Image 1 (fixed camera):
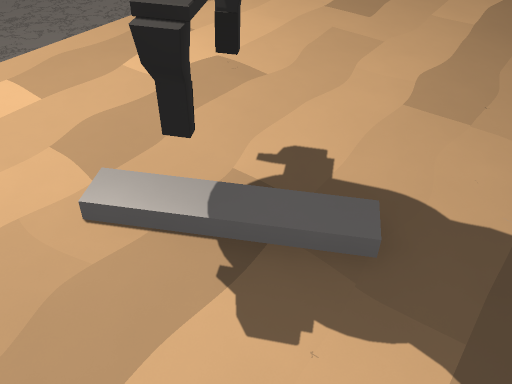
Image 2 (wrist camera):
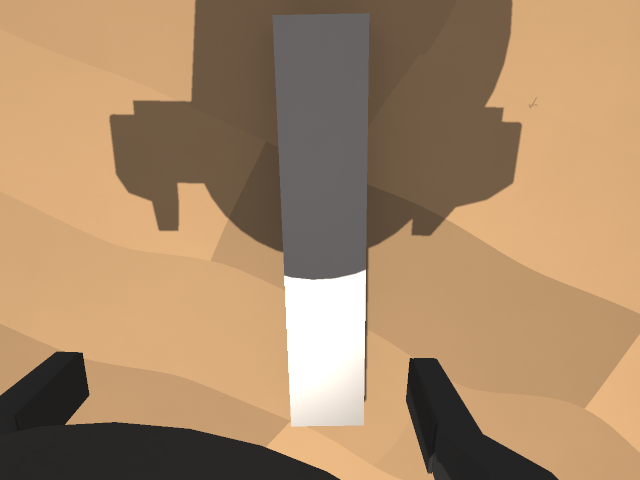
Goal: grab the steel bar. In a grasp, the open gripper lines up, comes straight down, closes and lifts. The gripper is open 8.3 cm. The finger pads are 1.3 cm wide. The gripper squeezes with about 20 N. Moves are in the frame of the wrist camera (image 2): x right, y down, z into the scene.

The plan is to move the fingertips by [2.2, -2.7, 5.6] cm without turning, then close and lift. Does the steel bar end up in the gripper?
Yes

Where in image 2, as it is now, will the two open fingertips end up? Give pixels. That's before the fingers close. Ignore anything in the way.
[222, 260] and [432, 264]

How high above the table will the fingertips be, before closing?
0.7 cm
